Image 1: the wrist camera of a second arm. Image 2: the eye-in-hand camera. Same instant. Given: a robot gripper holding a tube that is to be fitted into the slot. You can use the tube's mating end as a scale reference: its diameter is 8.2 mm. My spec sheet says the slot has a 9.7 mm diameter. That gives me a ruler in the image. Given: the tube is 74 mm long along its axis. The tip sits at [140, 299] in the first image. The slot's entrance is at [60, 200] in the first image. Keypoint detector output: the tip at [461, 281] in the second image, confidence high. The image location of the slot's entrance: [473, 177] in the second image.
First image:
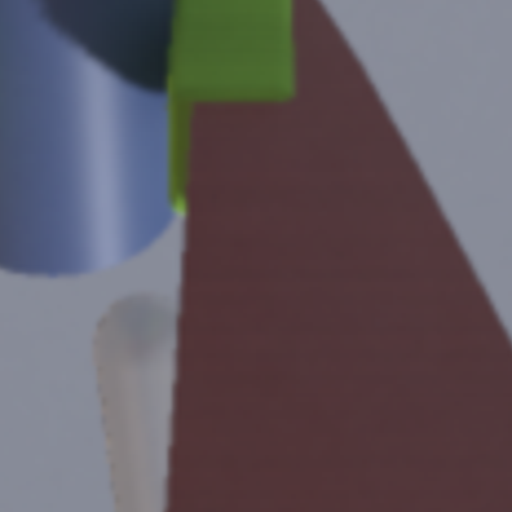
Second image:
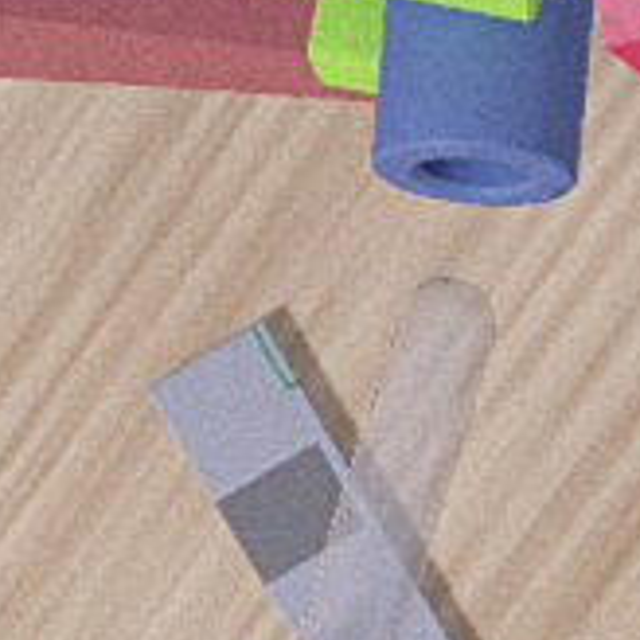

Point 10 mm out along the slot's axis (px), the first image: [66, 301]
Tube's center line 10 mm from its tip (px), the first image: [154, 410]
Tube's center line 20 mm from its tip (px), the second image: [389, 511]
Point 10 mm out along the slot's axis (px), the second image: [463, 295]
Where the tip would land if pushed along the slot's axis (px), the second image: [472, 157]
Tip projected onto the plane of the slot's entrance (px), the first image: [137, 197]

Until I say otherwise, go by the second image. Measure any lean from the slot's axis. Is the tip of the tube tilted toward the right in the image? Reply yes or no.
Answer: yes

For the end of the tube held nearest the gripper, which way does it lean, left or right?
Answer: left

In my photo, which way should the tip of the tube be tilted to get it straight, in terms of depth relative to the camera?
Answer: Toward the camera

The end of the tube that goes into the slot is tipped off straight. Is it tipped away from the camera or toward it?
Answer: away

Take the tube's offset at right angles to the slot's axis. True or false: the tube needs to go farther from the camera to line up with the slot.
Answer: True
